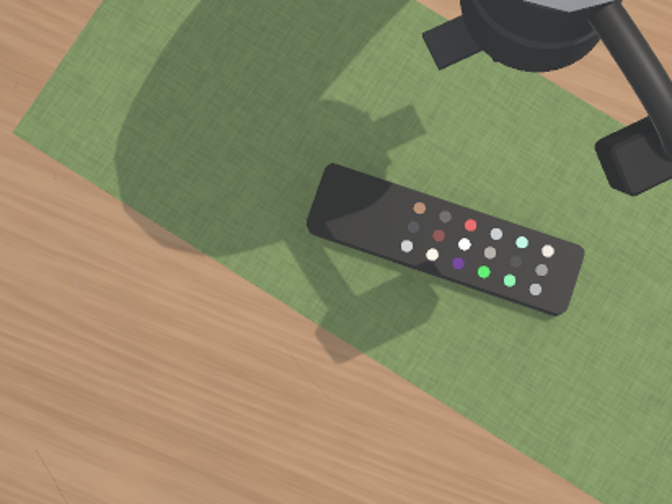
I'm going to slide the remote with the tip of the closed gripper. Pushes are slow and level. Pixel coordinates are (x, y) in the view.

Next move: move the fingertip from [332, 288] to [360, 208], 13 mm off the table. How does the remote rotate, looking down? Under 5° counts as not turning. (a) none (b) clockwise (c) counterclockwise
b
